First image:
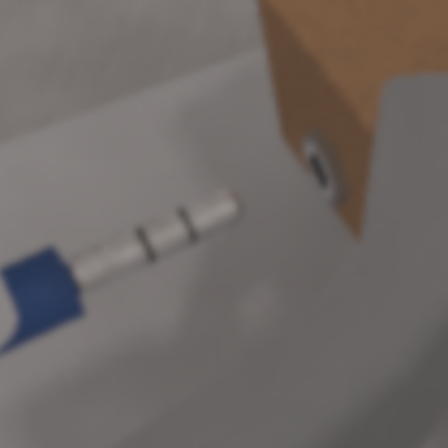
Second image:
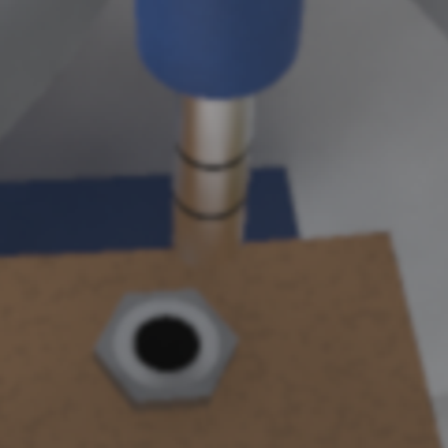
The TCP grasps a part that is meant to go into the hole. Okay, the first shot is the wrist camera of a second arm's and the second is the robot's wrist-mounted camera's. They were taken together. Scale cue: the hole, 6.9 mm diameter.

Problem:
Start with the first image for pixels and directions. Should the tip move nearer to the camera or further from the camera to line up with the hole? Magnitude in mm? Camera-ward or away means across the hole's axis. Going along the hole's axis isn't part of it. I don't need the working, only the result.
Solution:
Nearer, 4 mm
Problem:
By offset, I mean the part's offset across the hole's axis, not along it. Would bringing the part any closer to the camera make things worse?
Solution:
No
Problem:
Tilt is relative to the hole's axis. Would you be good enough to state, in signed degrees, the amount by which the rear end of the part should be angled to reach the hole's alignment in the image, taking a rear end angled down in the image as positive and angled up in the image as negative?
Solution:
-2°
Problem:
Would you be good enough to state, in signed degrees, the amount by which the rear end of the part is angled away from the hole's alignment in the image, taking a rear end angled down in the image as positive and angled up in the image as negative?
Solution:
+2°
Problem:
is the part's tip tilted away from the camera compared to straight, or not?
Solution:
yes
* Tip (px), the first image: (237, 203)
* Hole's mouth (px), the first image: (319, 171)
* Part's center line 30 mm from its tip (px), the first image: (68, 280)
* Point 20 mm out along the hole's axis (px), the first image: (210, 216)
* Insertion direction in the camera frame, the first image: [0.86, -0.35, 0.38]
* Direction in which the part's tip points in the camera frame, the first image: [0.82, -0.38, 0.42]
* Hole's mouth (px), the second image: (166, 343)
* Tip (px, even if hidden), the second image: (206, 244)
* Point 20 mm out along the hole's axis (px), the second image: (182, 236)
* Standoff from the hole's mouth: 14 mm
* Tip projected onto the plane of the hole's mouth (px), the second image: (193, 320)
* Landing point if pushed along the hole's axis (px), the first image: (313, 171)
